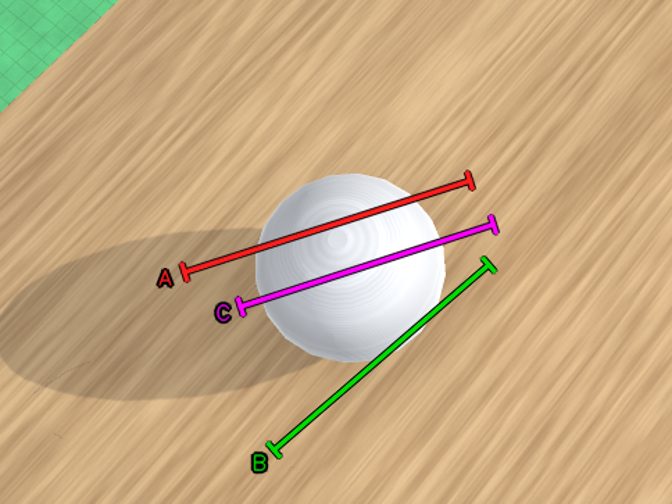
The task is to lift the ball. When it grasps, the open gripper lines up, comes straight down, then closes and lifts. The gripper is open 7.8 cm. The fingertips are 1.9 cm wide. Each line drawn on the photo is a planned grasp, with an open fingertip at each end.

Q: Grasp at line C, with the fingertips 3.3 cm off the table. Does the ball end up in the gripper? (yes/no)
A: yes
